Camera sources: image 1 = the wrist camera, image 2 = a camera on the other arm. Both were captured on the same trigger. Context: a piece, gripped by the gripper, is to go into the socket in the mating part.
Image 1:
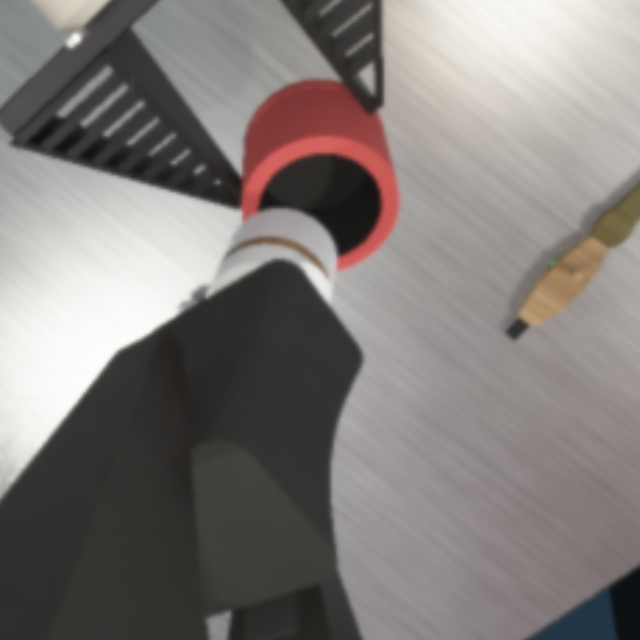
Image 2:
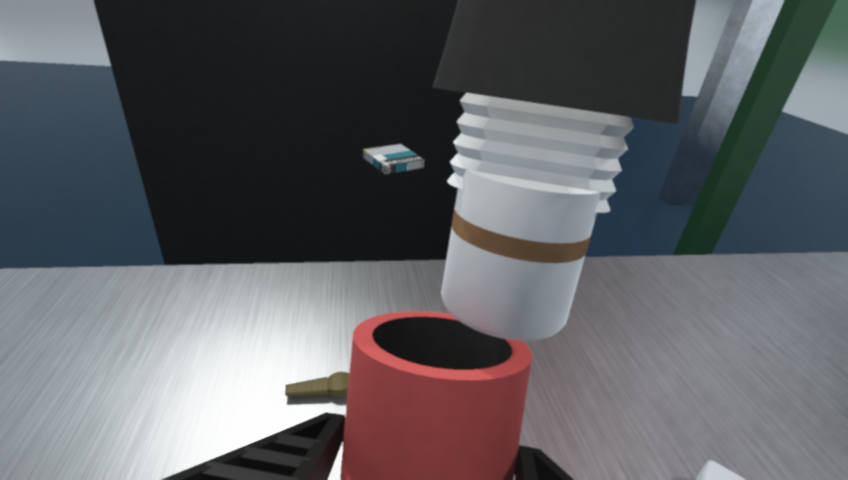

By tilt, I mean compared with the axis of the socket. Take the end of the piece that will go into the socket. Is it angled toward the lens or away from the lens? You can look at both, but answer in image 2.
Away from the lens
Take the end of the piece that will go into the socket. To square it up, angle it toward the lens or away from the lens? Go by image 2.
Toward the lens
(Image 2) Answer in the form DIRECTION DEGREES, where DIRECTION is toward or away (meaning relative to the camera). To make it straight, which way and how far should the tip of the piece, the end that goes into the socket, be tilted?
toward 12
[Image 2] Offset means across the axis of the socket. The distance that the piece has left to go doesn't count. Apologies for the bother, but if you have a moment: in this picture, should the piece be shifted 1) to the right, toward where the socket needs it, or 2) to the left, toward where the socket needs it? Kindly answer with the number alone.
2
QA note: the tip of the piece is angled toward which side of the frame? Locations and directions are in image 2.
Left
